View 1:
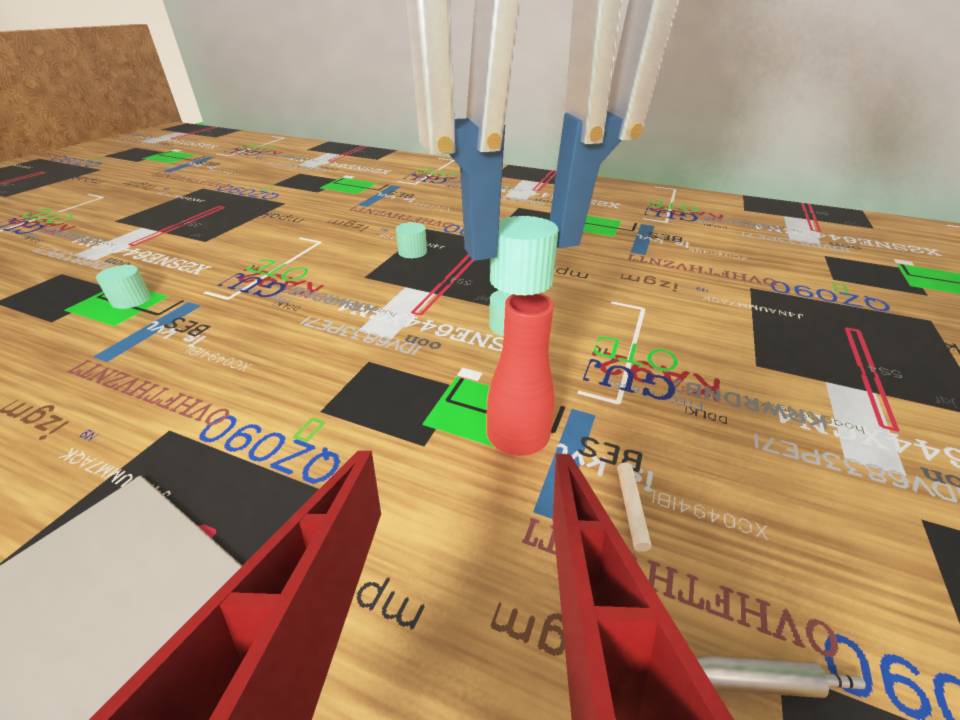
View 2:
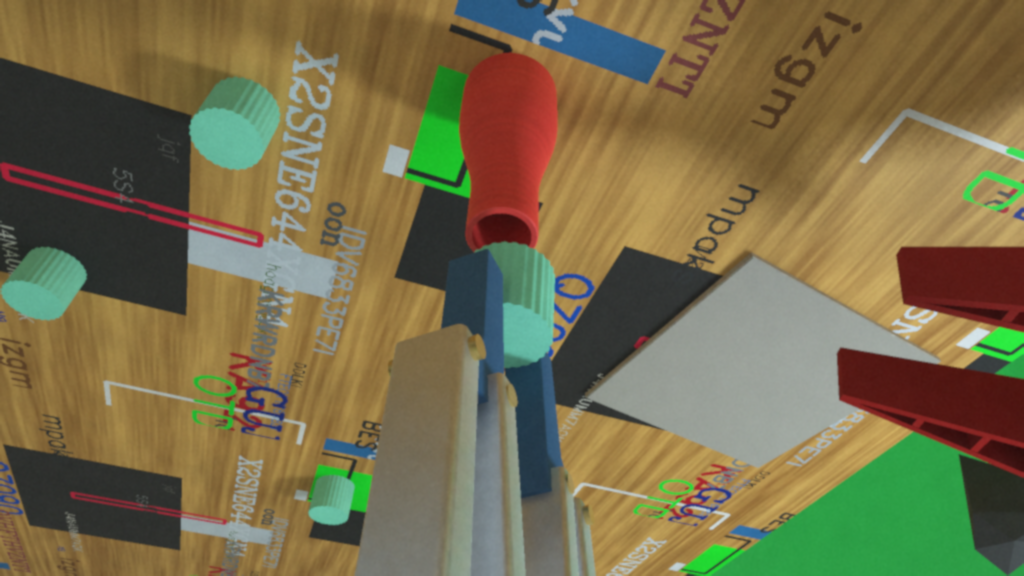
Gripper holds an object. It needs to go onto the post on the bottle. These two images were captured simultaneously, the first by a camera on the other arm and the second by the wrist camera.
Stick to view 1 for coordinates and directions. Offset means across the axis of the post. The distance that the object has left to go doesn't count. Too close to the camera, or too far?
Too close.
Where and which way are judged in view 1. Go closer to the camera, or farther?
Farther.
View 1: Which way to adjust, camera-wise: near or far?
Far.
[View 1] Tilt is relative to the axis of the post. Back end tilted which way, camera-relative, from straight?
Away from the camera.
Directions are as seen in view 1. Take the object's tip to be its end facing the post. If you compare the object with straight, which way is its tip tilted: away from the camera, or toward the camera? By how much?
Toward the camera, 2 degrees
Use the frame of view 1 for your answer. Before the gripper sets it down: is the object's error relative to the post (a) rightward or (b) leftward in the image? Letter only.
b
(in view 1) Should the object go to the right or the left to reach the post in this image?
The right
